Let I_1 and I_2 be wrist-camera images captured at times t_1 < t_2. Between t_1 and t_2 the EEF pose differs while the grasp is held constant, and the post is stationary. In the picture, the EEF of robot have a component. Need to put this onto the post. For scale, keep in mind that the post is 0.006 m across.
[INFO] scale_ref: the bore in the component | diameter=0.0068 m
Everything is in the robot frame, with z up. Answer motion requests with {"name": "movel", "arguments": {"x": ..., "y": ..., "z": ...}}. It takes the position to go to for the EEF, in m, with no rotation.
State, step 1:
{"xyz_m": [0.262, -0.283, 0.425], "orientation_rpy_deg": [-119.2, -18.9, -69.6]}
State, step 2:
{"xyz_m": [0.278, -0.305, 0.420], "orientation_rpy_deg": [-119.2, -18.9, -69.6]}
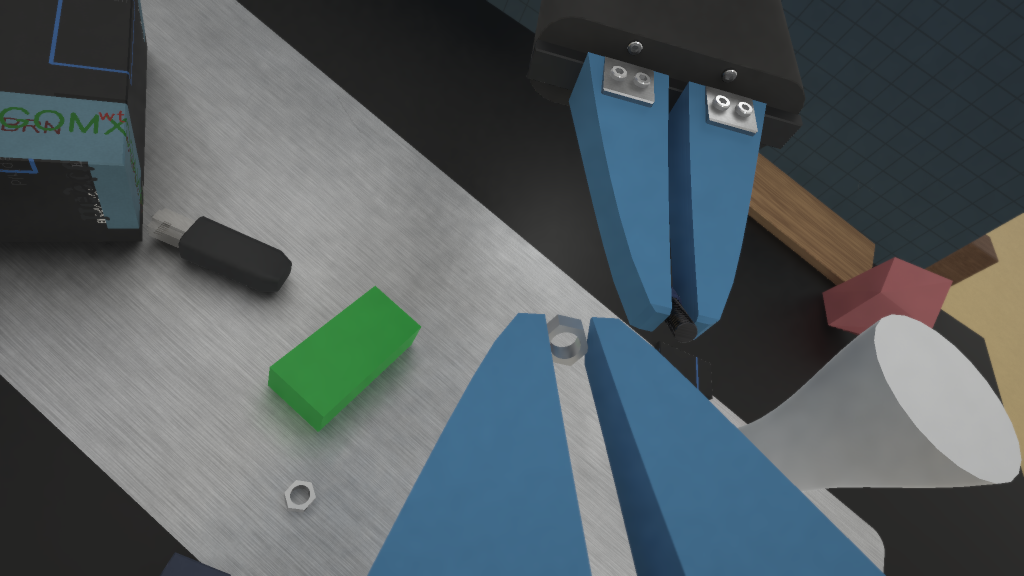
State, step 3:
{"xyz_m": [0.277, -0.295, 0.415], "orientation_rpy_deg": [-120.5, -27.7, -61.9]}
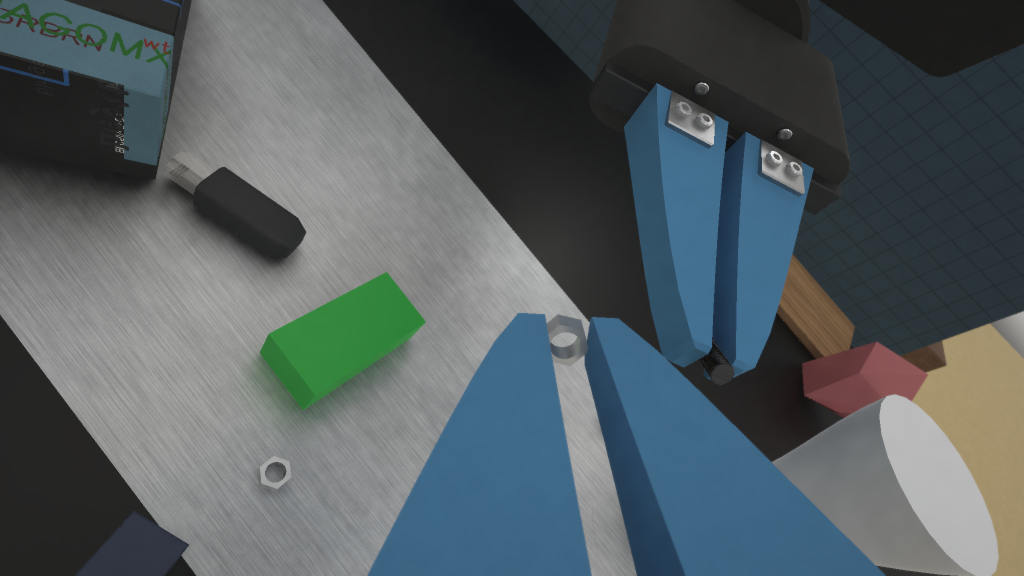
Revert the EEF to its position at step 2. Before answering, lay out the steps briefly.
Now at [0.277, -0.295, 0.415]
Move by [0.001, -0.010, 0.005]
x: 0.277 + 0.001 = 0.278
y: -0.295 - 0.010 = -0.305
z: 0.415 + 0.005 = 0.420
Answer: {"name": "movel", "arguments": {"x": 0.278, "y": -0.305, "z": 0.420}}
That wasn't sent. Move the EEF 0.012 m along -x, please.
{"name": "movel", "arguments": {"x": 0.265, "y": -0.295, "z": 0.415}}
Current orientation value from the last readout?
[-120.5, -27.7, -61.9]
